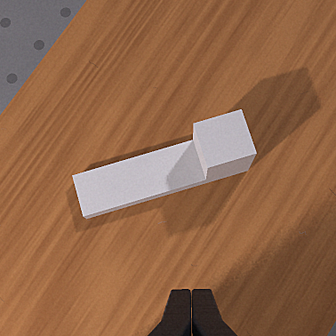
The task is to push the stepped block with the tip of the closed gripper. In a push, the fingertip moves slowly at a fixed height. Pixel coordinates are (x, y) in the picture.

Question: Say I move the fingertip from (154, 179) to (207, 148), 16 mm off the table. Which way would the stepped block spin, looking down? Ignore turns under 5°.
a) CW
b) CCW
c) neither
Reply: c
